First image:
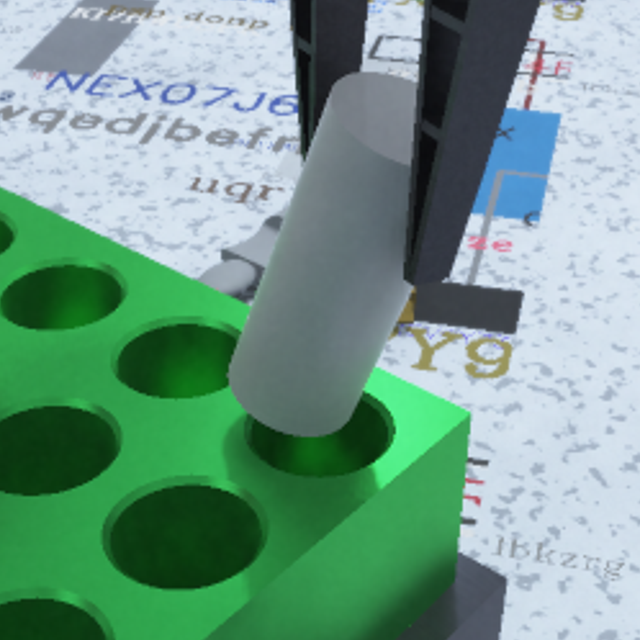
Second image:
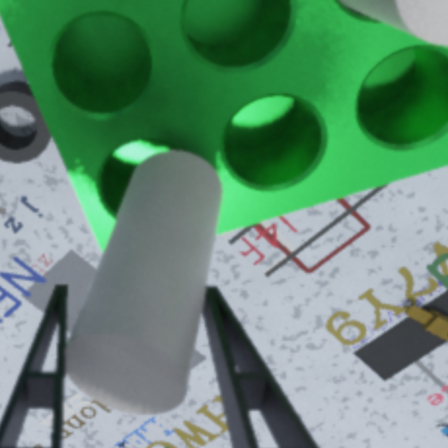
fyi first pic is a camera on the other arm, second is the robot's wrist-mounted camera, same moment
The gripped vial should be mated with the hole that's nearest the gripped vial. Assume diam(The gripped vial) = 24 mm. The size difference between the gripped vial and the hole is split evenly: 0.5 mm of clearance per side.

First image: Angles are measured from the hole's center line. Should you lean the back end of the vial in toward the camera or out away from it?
away
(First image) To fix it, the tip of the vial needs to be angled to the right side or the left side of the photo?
It needs to be angled to the right side.
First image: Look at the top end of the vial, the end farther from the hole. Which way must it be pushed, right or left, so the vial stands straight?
Left
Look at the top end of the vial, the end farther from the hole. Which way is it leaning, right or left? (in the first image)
Right
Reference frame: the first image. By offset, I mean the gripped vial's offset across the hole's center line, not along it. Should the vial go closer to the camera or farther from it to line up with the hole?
Closer
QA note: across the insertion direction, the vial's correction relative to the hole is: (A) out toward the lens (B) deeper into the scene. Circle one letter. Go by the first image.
A
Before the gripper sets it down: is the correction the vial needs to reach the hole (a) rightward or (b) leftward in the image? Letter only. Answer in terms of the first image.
a
